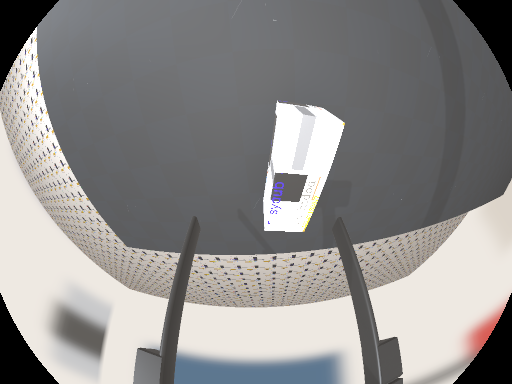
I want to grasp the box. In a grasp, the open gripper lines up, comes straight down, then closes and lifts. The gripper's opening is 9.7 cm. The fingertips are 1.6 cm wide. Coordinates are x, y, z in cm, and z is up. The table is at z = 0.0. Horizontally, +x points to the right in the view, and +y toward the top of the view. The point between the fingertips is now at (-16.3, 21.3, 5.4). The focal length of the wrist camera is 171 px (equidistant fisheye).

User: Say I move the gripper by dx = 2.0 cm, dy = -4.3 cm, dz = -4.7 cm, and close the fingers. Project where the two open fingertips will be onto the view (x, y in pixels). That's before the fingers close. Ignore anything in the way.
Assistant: (237, 215) and (325, 215)

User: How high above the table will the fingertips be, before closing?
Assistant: 0.7 cm

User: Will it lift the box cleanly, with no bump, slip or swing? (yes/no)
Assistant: no

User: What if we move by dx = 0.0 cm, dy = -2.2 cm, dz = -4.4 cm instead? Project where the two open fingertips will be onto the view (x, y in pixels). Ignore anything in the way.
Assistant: (214, 201) and (313, 202)

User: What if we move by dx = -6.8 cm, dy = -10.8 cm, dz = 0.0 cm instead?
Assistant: (171, 273) and (246, 280)

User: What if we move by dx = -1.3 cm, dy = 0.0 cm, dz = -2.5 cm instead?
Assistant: (191, 198) and (310, 200)

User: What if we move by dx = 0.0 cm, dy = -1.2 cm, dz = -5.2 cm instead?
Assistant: (214, 189) and (313, 190)

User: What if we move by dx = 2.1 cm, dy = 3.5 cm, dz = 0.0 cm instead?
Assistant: (222, 182) and (376, 185)

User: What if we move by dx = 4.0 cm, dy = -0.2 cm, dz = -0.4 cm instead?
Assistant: (256, 221) and (372, 218)

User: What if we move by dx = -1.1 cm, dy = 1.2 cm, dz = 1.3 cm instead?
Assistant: (174, 224) and (331, 227)

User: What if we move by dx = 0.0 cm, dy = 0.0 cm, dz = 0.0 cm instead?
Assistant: (199, 222) and (334, 223)
